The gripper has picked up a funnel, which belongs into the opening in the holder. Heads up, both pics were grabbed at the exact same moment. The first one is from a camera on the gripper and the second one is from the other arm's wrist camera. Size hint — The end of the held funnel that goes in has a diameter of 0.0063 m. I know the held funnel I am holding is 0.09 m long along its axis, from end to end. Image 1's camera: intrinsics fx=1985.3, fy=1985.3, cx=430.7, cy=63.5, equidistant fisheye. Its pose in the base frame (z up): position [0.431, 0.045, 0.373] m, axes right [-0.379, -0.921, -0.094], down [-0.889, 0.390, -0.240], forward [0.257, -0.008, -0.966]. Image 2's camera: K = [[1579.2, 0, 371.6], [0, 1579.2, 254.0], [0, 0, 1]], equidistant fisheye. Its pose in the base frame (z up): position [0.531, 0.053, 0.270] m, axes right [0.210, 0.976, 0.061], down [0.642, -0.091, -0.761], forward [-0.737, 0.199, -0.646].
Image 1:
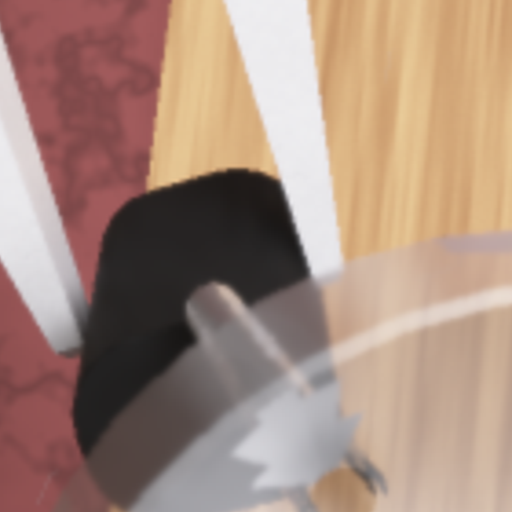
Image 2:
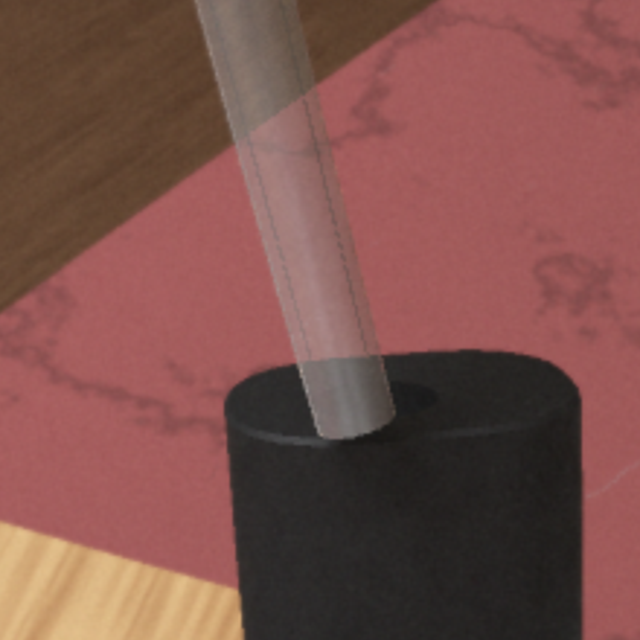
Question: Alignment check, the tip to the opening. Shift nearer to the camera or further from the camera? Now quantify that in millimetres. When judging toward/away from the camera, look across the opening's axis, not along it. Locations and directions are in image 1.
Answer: 9.3 mm further

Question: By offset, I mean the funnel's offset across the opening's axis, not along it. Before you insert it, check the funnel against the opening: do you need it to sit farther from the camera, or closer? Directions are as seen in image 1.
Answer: Farther

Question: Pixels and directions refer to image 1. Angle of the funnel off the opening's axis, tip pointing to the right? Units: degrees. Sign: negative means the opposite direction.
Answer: -10

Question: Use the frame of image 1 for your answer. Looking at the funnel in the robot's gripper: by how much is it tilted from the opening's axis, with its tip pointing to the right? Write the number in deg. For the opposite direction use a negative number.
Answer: -10

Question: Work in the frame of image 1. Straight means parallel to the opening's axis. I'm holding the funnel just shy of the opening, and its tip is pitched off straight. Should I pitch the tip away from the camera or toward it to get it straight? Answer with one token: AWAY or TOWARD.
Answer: TOWARD

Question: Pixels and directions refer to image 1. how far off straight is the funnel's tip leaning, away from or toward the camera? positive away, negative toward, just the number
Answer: +5°
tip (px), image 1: [213, 310]
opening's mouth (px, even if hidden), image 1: [222, 399]
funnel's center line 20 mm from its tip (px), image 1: [257, 375]
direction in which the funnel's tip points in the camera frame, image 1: [-0.28, -0.14, 0.95]
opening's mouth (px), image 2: [374, 399]
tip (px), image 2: [356, 422]
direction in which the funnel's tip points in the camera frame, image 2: [0.24, 0.94, 0.24]
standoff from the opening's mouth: 1.4 mm
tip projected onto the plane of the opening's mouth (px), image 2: [357, 443]
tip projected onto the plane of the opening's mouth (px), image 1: [213, 305]

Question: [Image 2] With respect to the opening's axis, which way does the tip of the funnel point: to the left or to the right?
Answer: right

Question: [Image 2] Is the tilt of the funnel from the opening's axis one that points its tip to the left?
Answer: no
